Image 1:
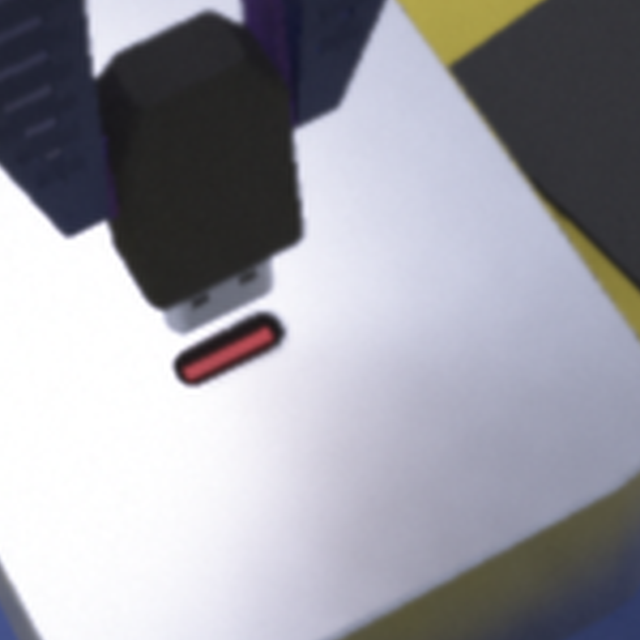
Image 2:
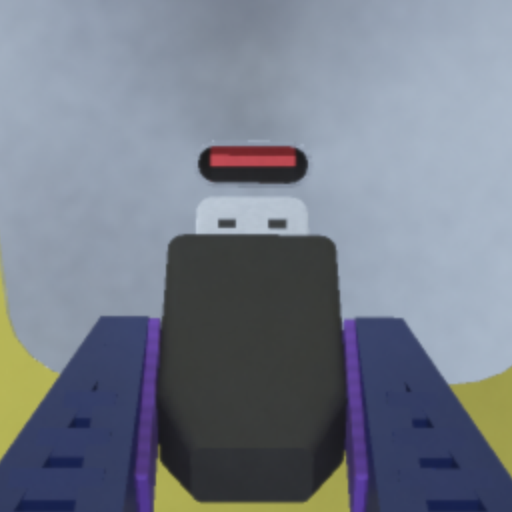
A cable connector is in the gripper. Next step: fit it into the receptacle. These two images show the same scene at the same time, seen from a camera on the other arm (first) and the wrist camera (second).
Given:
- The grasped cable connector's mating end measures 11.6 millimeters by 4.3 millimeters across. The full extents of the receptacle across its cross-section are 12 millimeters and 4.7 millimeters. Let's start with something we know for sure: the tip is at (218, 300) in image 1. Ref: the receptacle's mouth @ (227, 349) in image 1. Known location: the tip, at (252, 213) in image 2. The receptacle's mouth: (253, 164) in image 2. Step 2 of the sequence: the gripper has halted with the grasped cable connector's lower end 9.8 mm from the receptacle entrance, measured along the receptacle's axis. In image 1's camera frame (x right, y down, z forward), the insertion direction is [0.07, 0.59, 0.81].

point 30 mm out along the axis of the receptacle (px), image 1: (199, 187)
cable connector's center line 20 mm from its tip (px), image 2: (252, 328)
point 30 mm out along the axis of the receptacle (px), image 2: (252, 330)
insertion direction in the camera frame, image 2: [-0.03, -0.67, 0.74]
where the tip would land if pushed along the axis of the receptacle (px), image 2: (252, 164)
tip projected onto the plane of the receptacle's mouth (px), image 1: (227, 350)
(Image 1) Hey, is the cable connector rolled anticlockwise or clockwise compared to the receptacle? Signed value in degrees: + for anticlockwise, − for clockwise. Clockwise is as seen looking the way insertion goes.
0
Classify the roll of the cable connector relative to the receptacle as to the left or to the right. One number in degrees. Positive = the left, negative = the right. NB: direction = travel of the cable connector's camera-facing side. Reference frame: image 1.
0
